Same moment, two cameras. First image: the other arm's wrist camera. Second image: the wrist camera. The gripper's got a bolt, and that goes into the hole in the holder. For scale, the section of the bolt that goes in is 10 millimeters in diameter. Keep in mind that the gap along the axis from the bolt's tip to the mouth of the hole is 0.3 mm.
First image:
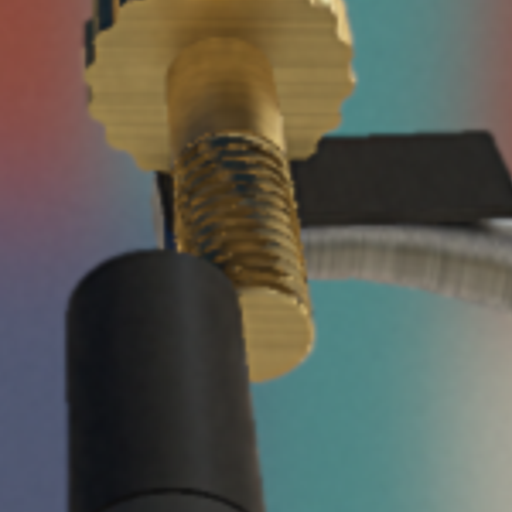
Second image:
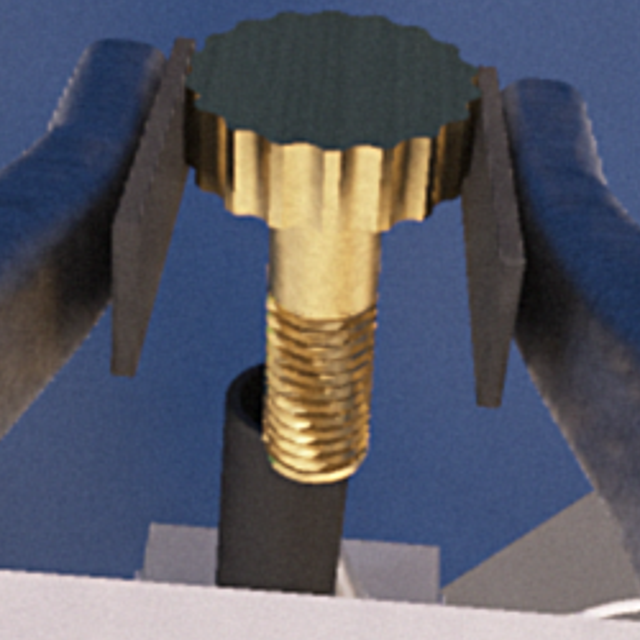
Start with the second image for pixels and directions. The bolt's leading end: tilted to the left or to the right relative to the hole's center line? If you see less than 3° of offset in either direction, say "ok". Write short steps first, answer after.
Leading end at [315, 448]
30 mm back along its center line: [328, 178]
If it were straight, that would be at [341, 179]
The difference has a component of 13.5 px to the left
At about 11.96 px/mm, that's 13.5 / 11.96 = 1.1 mm
Its tail end leans asin(1.1 / 30) = 2° that way, so its leading end points to the right
Answer: ok
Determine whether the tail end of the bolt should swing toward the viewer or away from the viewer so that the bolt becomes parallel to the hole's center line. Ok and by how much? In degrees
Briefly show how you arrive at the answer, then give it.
Leading end at [315, 448]
30 mm back along its center line: [328, 178]
If it were straight, that would be at [341, 179]
The difference has a component of 0.2 px away from the viewer
At about 6.32 px/mm, that's 0.2 / 6.32 = 0.0 mm
Its tail end leans asin(0.0 / 30) = 0° that way
Answer: 0°
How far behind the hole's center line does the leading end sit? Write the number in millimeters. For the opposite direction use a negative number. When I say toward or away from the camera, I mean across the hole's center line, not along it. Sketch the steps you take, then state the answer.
The second image: leading end at [315, 448], hole at [291, 398]
The first image: leading end at [250, 339], hole at [152, 313]
Let g be the gap along the axis, d the offset away from the second image's camera, and s the offset to the right in the second image
s ≈ 2.8 mm
In the second image it looks -4.6 mm out along the axis: 0.77 g + 0.64 d - 0.01 s = -4.6
In the first image it looks 7.1 mm across the axis (right is positive): -1.0 d - 0.1 s = 7.1
Solving: g = 0.2 mm, d = -7.4 mm
Answer: -7.4
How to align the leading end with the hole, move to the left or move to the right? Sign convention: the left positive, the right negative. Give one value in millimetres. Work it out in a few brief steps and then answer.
Leading end at [315, 448], hole at [291, 398]
Gap along the axis ≈ 0.3 mm
Pushed straight in, it lands at [315, 451]
Its miss has a component of 28.7 px to the right
Scale that way ≈ 10.39 px/mm
Offset = 28.7 / 10.39 = 2.8 mm
Answer: 2.8
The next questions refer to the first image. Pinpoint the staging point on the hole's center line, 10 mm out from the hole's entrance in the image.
[147, 228]
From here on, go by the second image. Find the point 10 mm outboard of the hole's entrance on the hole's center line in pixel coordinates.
[297, 317]
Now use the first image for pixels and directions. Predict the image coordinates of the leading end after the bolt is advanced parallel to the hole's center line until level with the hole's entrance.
[250, 342]
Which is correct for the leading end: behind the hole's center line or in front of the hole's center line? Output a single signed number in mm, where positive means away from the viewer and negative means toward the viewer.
3.7
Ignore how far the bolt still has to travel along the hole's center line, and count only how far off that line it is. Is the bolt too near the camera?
No
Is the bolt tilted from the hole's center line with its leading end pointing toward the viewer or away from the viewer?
Away
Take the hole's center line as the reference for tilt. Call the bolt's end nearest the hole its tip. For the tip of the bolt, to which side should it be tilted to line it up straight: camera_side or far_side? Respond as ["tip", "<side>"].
["tip", "camera_side"]
